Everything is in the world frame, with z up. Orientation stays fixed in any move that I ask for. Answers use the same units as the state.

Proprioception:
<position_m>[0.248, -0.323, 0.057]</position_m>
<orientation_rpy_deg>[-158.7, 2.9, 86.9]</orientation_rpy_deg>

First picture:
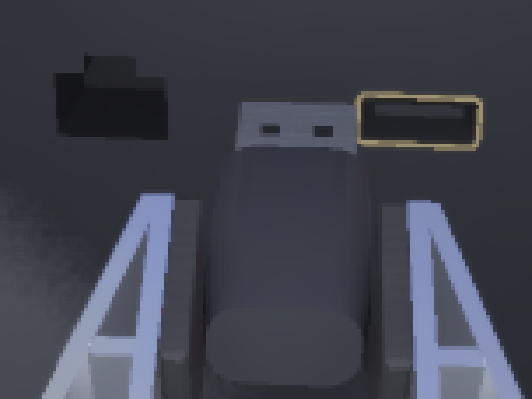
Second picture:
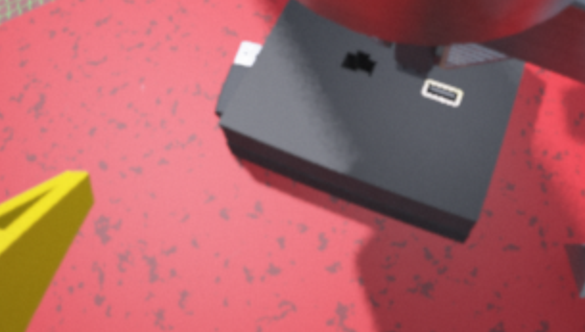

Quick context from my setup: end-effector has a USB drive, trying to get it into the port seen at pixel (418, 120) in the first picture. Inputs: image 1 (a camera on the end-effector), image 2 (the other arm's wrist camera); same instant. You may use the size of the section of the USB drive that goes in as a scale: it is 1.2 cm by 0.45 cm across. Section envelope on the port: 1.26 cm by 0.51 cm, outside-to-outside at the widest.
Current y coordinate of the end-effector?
-0.323 m
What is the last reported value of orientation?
[-158.7, 2.9, 86.9]
